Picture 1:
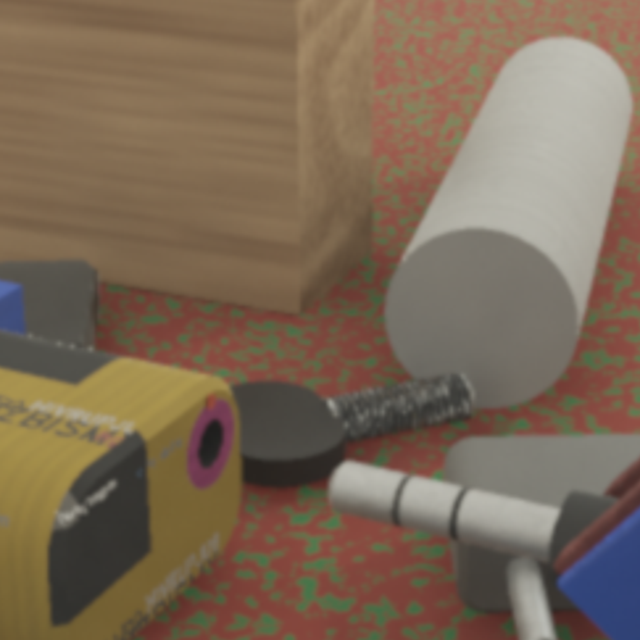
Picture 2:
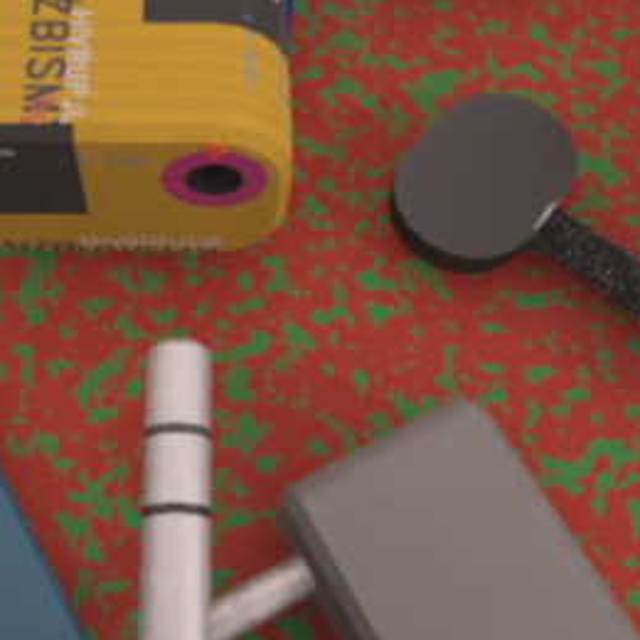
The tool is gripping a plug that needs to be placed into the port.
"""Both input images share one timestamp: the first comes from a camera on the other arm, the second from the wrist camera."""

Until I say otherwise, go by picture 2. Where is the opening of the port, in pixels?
(214, 180)
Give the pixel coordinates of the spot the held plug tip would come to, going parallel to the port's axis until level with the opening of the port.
(182, 177)
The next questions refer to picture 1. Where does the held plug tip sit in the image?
(336, 485)
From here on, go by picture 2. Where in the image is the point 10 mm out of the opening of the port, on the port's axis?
(214, 260)
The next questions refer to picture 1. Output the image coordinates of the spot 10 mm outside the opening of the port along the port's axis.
(278, 459)
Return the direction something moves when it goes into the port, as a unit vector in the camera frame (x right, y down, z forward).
[-0.91, -0.15, 0.39]
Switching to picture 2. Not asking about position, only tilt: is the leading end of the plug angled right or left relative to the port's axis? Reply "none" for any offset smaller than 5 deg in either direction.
none
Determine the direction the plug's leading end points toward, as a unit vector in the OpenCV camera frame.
[0.01, -0.90, 0.45]
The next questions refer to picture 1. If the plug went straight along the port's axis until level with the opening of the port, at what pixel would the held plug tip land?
(196, 451)
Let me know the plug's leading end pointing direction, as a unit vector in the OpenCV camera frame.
[-0.91, -0.15, 0.39]
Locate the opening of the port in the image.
(210, 443)
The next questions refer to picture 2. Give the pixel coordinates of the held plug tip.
(179, 346)
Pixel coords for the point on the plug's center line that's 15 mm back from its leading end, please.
(176, 494)
